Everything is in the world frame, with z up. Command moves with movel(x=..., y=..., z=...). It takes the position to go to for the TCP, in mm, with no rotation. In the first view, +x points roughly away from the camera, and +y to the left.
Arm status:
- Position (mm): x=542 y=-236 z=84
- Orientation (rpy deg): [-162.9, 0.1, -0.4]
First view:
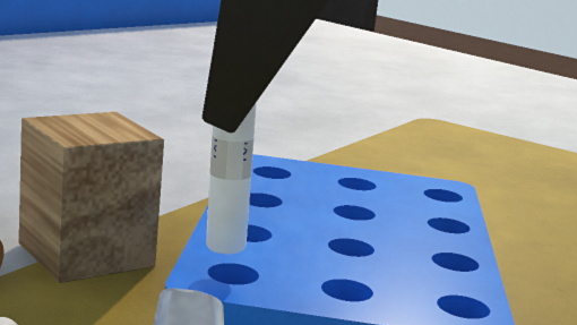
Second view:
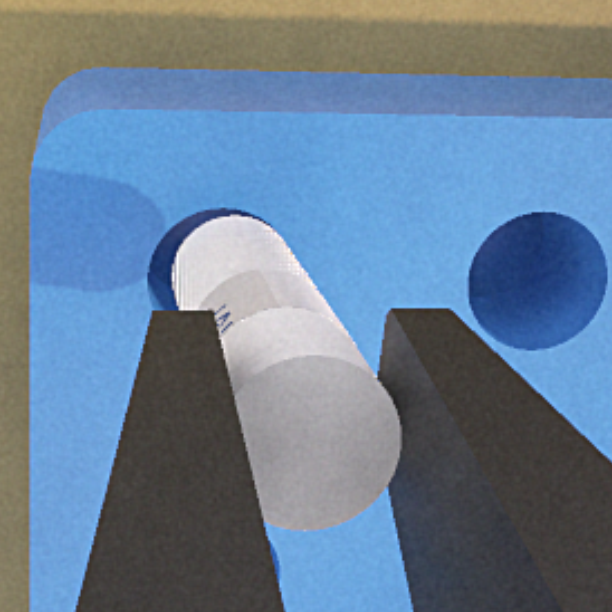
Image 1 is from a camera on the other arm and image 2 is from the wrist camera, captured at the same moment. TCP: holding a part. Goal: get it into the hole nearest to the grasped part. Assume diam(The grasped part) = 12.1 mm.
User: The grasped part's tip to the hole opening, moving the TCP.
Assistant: movel(x=542, y=-239, z=76)
